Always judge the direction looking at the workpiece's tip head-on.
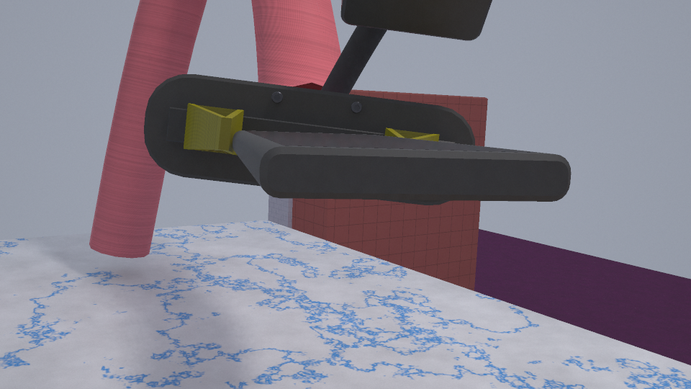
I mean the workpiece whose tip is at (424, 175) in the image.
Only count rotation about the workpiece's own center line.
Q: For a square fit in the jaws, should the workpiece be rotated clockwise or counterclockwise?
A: Clockwise

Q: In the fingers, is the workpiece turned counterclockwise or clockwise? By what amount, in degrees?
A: 5.0 degrees counterclockwise
